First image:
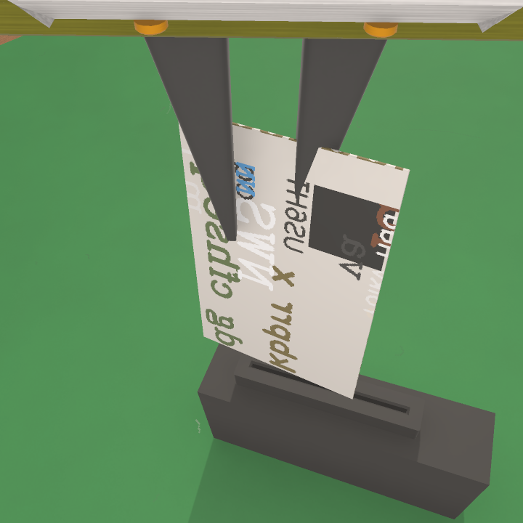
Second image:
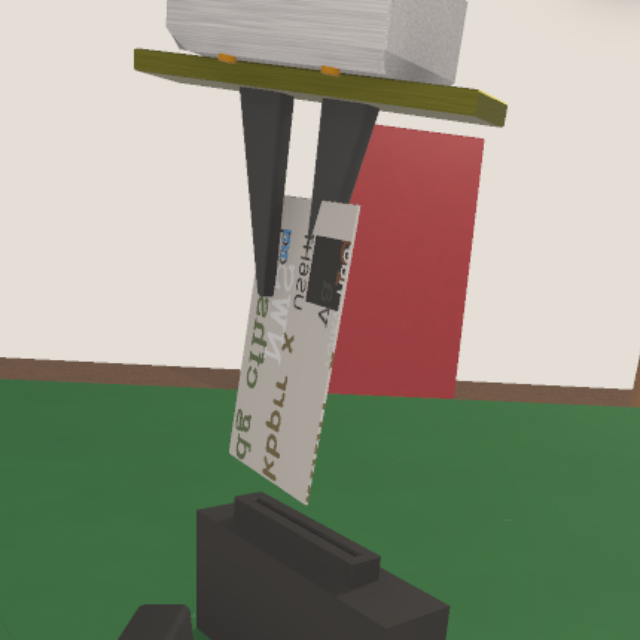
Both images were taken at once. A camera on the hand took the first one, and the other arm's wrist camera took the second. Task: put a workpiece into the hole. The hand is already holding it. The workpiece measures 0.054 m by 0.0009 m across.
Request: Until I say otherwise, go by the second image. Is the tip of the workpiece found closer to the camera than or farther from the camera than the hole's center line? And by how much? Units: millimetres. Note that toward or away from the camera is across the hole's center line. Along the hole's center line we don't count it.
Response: Farther, 12 mm

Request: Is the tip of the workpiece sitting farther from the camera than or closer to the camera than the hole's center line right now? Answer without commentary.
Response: Farther

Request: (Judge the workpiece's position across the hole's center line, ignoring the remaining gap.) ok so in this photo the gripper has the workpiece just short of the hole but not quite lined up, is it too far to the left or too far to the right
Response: too far to the left

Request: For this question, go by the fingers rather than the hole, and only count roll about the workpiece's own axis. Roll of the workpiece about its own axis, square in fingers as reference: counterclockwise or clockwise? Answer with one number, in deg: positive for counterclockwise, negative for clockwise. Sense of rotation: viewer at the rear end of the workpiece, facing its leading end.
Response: -26

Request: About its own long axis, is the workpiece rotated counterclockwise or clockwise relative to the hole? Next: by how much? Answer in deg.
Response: Clockwise, 7°

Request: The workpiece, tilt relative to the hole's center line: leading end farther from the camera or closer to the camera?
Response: Closer

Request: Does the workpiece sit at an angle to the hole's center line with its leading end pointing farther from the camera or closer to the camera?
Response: Closer

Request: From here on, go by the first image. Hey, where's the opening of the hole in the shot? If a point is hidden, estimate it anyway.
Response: (326, 386)

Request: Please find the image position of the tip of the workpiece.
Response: (274, 365)

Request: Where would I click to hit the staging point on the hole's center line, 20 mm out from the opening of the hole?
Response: (329, 358)

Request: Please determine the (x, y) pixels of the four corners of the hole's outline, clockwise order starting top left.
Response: (254, 363), (404, 407), (404, 411), (253, 366)

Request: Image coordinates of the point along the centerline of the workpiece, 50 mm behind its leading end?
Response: (279, 257)

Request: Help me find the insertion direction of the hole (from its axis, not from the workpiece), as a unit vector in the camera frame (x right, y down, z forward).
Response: [0.06, 0.62, 0.78]

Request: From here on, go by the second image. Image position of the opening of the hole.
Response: (302, 524)

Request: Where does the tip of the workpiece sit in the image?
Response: (265, 477)

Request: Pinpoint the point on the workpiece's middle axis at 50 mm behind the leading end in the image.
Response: (290, 322)

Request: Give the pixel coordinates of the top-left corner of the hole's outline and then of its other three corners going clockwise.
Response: (255, 499), (258, 498), (356, 553), (353, 554)

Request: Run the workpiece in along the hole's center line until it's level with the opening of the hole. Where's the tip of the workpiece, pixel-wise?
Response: (264, 509)

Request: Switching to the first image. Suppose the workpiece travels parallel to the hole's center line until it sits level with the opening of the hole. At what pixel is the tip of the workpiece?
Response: (276, 380)

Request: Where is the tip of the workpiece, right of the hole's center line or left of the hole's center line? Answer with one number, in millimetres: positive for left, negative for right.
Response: 17

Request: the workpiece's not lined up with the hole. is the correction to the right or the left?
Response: to the right
